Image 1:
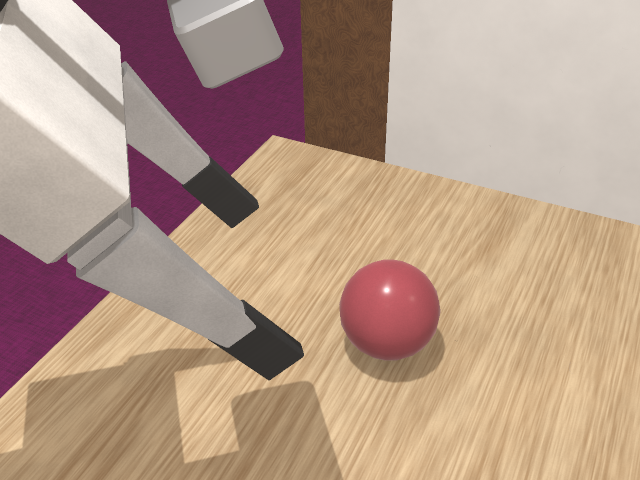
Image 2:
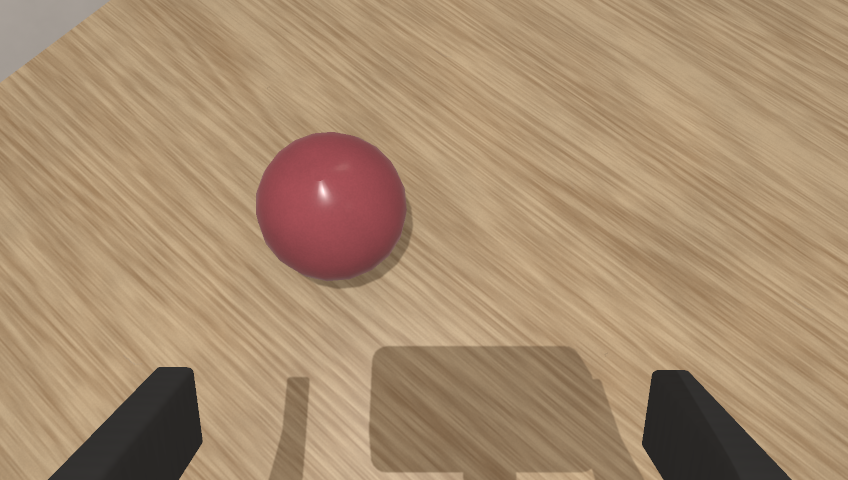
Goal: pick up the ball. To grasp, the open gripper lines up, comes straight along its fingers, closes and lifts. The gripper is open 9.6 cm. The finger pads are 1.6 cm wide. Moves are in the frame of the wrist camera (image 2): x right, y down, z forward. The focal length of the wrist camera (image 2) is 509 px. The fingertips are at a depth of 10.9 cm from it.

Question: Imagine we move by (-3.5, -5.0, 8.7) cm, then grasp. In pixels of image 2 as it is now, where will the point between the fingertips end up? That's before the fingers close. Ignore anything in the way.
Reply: (333, 202)

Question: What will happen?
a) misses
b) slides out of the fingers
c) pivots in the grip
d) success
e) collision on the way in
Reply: d

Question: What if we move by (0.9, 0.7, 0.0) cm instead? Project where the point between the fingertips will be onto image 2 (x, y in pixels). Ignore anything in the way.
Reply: (465, 440)

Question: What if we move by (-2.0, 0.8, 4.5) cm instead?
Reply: (357, 385)

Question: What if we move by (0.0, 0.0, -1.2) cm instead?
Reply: (422, 428)
